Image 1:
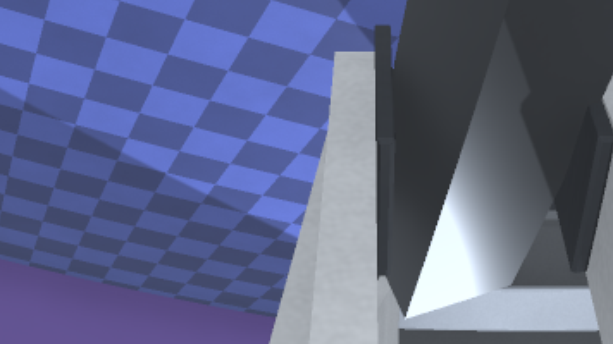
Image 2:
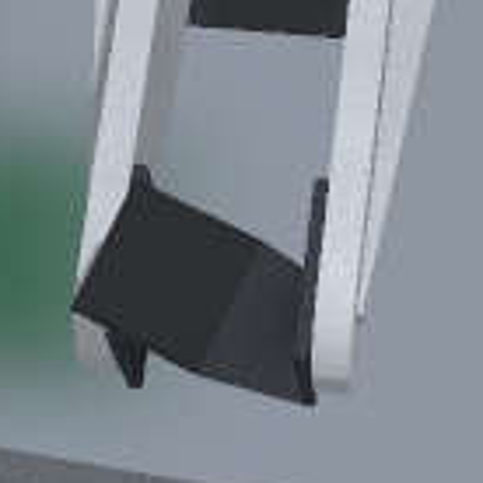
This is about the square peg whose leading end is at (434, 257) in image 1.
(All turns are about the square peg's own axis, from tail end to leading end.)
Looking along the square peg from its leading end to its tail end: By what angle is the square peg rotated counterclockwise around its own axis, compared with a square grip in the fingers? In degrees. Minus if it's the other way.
-21

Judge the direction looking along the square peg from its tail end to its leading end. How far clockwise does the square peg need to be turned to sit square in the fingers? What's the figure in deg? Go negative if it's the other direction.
21

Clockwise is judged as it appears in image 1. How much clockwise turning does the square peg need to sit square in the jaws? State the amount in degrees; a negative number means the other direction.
21

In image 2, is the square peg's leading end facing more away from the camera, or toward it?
toward
